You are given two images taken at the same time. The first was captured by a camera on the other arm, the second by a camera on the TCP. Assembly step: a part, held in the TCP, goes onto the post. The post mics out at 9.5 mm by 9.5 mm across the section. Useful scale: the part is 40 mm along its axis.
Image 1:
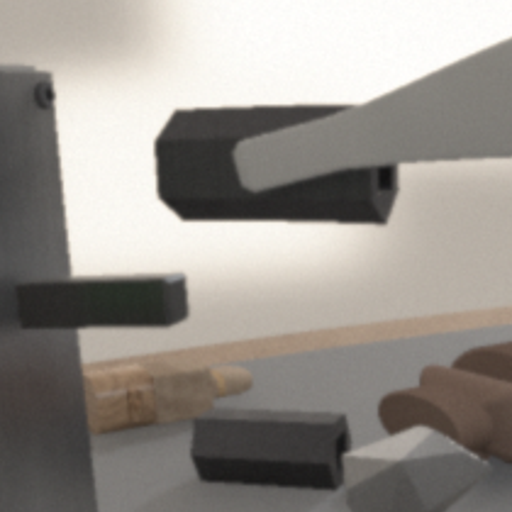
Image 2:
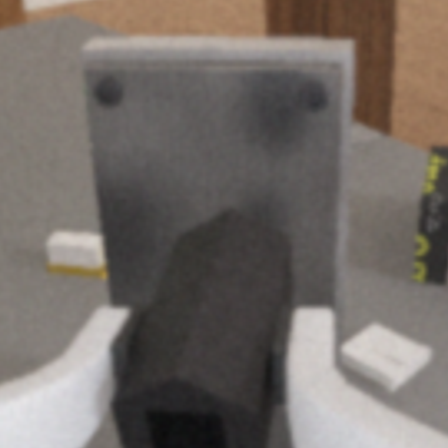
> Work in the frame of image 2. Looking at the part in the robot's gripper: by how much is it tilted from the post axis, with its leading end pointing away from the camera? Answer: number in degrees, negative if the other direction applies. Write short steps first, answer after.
If it were straight, the part would be seen about 32° from end-on
It's seen about 35° from end-on
Its tail end leans 35 - 32 = 3° farther from the camera, so its leading end points closer to the camera
=> -3
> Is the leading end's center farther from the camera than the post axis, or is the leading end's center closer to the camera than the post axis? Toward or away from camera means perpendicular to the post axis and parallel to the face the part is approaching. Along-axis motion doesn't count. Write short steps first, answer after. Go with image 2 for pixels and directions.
Image 2: leading end at [236, 263], post at [227, 377]
Image 1: leading end at [177, 165], post at [179, 299]
Let g be the gap along the axis, d the offset away from image 2's camera, and s the offset to the right in image 2
s ≈ -3.1 mm
In image 2 it looks -19.0 mm out along the axis: 0.65 g + 0.76 d + 0.01 s = -19.0
In image 1 it looks 0.1 mm out along the axis: 0.9 g - 0.03 d + 0.43 s = 0.1
Solving: g = 0.7 mm, d = -25.6 mm
=> Closer
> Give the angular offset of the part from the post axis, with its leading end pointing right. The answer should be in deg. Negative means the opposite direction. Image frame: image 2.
1
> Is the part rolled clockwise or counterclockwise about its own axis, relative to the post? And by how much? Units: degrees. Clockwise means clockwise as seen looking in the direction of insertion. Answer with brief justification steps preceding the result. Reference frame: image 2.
Across its leading end, its midline runs from [182, 261] to [292, 264]
Matched to the post, that would run from [182, 259] to [292, 266]
So it's rolled about 3° counterclockwise
=> Counterclockwise, 3°
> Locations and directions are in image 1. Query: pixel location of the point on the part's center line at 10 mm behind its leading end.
[225, 164]
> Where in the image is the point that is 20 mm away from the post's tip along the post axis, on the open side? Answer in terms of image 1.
[278, 298]
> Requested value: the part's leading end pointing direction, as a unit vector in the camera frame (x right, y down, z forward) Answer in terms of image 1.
[-0.89, -0.12, 0.44]
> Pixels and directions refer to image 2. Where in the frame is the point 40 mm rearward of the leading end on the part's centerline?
[188, 436]
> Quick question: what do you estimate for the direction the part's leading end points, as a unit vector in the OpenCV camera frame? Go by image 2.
[0.11, -0.49, 0.87]
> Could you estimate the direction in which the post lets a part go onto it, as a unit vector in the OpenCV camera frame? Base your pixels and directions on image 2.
[0.09, -0.45, 0.89]
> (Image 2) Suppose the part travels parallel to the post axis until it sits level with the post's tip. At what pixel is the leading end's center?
[237, 261]
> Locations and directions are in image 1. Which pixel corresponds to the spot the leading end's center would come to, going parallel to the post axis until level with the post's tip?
[174, 165]
